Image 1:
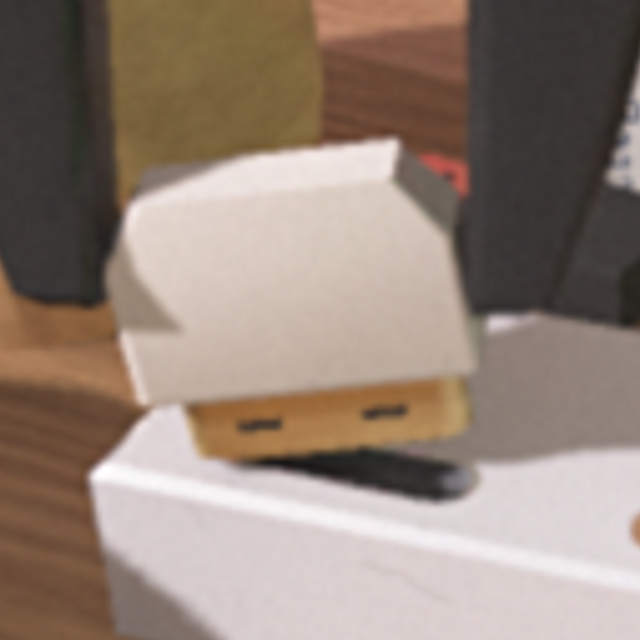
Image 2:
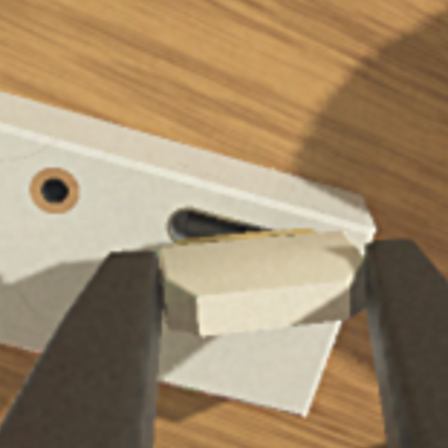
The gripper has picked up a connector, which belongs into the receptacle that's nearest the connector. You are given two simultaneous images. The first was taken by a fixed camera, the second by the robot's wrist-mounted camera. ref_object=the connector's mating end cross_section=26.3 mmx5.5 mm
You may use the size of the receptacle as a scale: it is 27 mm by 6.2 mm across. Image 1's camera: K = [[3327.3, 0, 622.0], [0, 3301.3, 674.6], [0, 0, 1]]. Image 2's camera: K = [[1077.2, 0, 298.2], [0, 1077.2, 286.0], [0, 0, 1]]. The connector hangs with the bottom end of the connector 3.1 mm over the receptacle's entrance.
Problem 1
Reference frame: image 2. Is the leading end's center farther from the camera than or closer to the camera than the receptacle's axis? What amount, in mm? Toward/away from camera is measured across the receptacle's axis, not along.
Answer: 0.3 mm closer
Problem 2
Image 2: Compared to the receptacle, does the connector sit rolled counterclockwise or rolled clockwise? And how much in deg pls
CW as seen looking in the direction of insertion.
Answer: 20 degrees counterclockwise
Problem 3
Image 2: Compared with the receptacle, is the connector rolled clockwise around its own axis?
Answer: no
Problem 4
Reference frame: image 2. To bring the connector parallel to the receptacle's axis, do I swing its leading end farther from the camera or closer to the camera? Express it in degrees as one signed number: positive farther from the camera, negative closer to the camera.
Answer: -2
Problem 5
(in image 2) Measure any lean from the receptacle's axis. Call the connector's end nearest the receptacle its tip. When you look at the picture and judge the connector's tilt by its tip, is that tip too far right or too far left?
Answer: The tip is too far left.
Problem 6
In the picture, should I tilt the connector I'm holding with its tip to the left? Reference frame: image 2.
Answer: No
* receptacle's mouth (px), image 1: (337, 460)
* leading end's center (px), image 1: (334, 433)
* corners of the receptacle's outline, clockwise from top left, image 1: (226, 418), (482, 469), (454, 505), (194, 452)
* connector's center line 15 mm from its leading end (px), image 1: (298, 298)
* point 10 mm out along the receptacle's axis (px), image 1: (327, 369)
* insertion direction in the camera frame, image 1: [0.04, 0.80, 0.60]
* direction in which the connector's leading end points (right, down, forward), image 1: [0.16, 0.77, 0.62]
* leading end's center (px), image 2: (246, 248)
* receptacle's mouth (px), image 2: (245, 243)
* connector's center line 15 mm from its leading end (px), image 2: (260, 278)
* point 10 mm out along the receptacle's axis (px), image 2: (247, 264)
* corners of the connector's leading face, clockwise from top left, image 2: (170, 240), (319, 225), (320, 255), (172, 270)
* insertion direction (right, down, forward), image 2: [-0.08, -0.40, 0.91]
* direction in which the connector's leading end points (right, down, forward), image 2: [-0.19, -0.35, 0.92]
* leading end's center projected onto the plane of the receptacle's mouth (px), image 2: (245, 241)
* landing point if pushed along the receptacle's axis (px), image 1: (337, 462)
